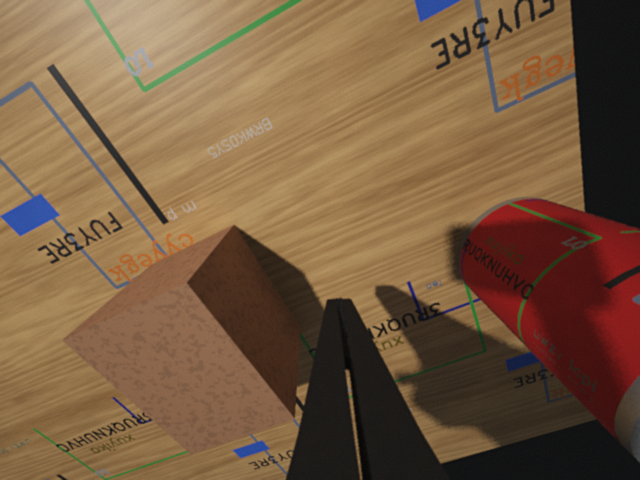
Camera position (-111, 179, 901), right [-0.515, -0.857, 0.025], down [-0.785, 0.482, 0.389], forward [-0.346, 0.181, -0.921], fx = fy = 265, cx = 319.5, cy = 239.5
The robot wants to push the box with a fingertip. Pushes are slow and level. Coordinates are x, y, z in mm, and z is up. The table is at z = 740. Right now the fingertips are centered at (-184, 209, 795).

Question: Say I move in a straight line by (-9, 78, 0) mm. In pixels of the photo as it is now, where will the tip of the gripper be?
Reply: (223, 377)

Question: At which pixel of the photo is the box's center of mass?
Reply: (214, 332)

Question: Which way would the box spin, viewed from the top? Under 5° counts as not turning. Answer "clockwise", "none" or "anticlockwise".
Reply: clockwise

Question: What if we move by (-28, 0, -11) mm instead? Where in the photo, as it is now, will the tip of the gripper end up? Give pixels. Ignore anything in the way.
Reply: (361, 326)

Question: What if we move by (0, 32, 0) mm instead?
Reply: (283, 330)

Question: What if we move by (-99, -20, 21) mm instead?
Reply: (468, 443)

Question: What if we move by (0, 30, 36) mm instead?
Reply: (276, 395)
